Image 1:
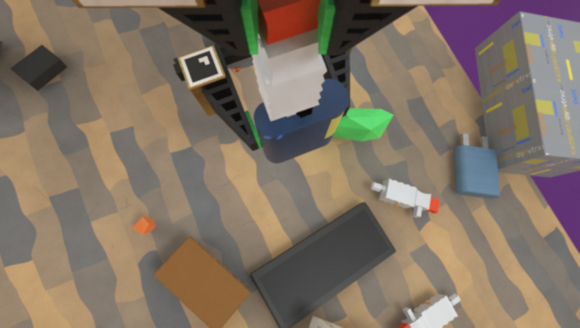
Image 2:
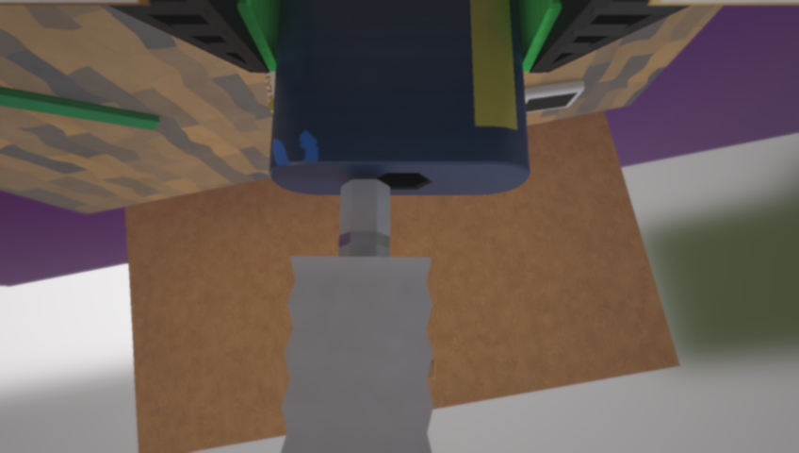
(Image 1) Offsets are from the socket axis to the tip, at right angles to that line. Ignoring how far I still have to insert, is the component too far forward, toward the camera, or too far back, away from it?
It's too far forward.
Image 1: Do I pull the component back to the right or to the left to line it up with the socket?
right
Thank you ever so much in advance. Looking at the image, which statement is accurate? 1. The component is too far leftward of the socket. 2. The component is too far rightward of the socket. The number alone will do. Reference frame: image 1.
1
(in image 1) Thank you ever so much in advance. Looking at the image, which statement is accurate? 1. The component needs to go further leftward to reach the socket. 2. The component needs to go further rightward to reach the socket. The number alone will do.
2
